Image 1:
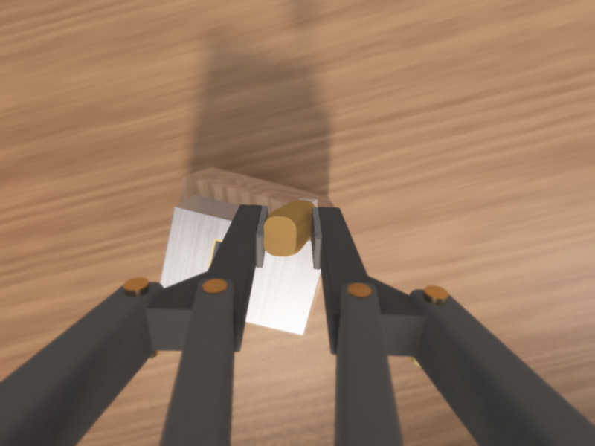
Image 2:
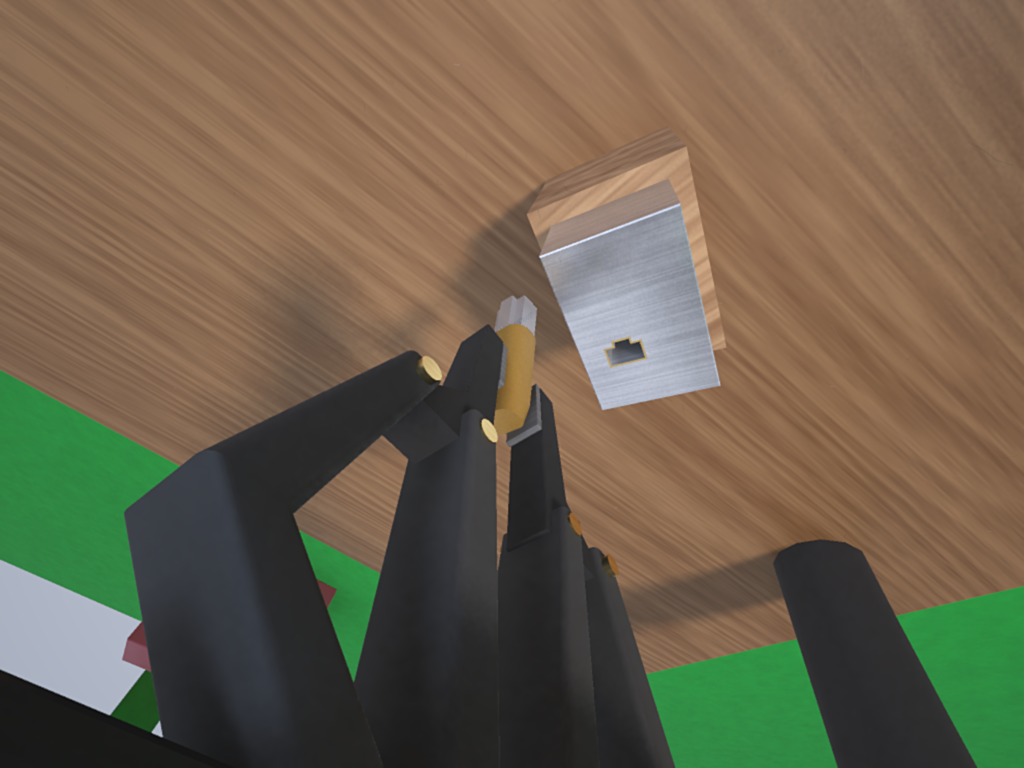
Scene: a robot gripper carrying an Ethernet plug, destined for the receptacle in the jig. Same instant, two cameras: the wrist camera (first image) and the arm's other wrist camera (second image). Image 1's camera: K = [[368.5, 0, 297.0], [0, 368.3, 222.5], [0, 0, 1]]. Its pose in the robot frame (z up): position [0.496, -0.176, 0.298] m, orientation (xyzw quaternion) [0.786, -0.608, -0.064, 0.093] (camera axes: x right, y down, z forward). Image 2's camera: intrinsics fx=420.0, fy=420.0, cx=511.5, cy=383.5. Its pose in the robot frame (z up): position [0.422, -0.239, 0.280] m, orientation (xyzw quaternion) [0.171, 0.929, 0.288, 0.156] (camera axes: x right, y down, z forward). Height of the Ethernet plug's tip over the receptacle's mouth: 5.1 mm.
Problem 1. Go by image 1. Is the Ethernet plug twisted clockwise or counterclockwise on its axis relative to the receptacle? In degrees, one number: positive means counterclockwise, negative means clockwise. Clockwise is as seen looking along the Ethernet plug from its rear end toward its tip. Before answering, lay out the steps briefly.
Across its tip, its midline runs from [308, 227] to [309, 198]
Matched to the receptacle, that would run from [305, 226] to [312, 199]
So it's rolled about 13° counterclockwise
Answer: 13
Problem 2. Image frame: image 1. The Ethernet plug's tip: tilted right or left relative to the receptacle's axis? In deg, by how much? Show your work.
Tip at [308, 213]
30 mm back along its center line: [292, 225]
If it were straight, that would be at [312, 231]
The difference has a component of 20.4 px left
At about 3.09 px/mm, that's 20.4 / 3.09 = 6.6 mm
Its rear end leans asin(6.6 / 30) = 13° that way, so its tip points right
Answer: Right, 13 deg
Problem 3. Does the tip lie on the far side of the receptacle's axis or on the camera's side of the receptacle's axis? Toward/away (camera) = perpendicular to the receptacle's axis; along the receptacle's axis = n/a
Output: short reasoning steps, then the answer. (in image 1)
Image 1: tip at [308, 213], receptacle at [221, 255]
Image 2: tip at [517, 309], receptacle at [625, 353]
Let g be the gap along the axis, d the offset away from image 1's camera, and s the offset to the right in image 1
s ≈ 29.7 mm
In image 1 it looks -31.9 mm out along the axis: 0.36 g + 0.9 d - 0.24 s = -31.9
In image 2 it looks -17.0 mm out along the axis: 0.53 g - 0.17 d - 0.83 s = -17.0
Solving: g = 5.0 mm, d = -29.5 mm
Answer: Camera's side
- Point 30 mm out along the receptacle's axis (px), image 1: [204, 282]
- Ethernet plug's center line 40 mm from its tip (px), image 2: [504, 400]
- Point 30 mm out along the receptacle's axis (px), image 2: [627, 407]
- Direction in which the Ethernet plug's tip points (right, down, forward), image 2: [0.10, -0.75, 0.66]
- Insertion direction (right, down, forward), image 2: [0.19, -0.59, 0.79]
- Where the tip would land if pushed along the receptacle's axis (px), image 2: [520, 302]
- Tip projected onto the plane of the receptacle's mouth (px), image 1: [308, 210]
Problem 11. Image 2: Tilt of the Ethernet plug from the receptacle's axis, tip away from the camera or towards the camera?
Towards
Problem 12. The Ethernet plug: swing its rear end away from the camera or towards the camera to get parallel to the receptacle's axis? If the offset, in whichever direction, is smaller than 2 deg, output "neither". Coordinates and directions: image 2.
Towards
